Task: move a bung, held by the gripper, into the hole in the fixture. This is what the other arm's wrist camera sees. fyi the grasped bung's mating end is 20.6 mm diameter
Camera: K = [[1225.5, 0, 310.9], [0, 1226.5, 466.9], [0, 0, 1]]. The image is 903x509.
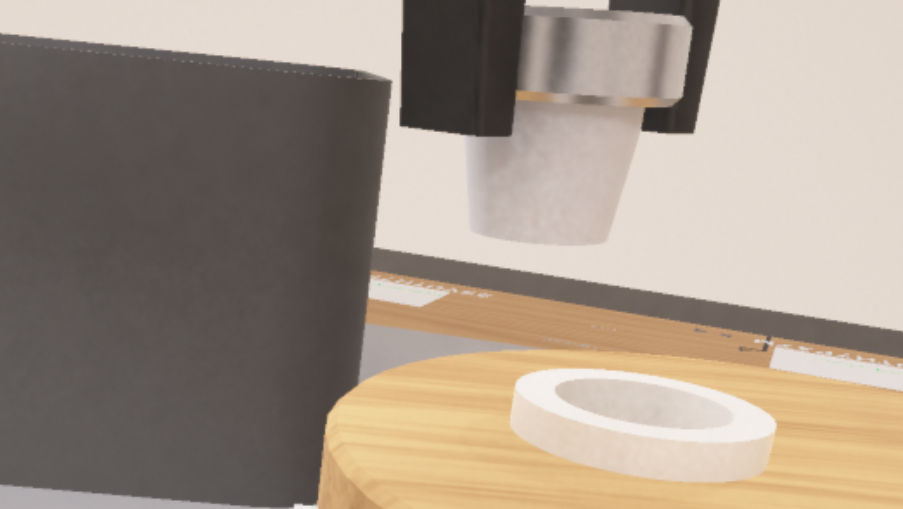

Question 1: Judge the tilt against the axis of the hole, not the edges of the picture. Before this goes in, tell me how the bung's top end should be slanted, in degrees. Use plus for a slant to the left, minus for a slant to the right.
-2°

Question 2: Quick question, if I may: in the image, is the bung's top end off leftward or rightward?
It is off 2° leftward.

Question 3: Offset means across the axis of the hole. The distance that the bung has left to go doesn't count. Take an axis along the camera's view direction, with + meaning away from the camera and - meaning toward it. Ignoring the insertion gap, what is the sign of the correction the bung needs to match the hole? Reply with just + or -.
-

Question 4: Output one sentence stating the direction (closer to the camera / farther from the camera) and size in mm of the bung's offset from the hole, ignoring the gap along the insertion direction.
The bung is 5.2 mm farther from the camera.

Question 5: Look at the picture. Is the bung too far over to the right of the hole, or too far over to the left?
left

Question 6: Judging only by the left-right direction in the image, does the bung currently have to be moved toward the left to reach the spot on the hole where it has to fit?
No
